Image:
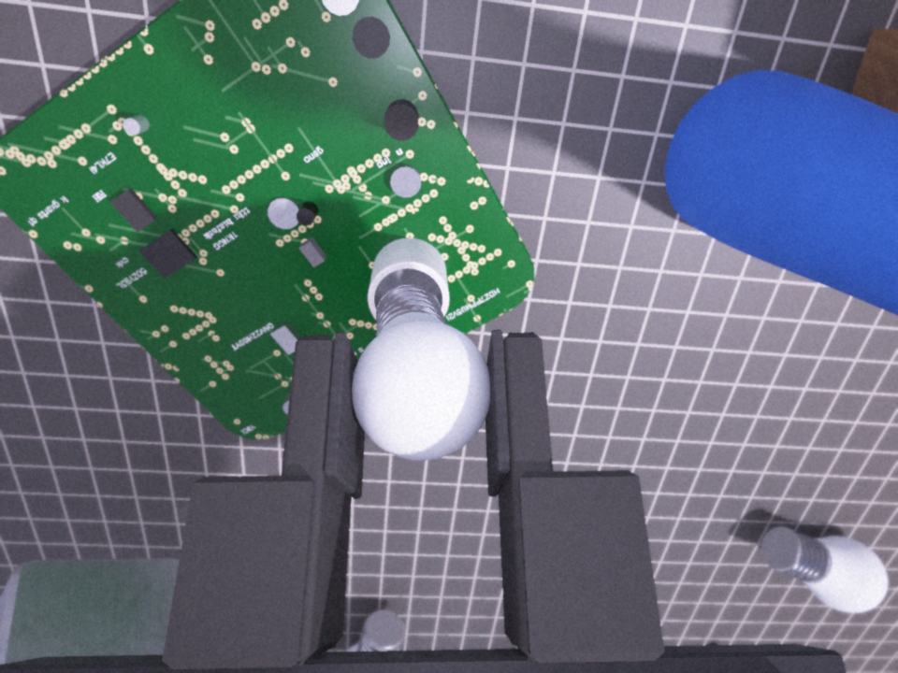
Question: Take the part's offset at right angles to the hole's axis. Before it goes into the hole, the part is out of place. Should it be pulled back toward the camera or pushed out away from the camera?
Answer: Pulled back
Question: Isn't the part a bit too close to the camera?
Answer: No
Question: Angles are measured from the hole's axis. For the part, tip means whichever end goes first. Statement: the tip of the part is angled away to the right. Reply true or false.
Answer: false
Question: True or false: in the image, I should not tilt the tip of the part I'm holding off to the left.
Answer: True
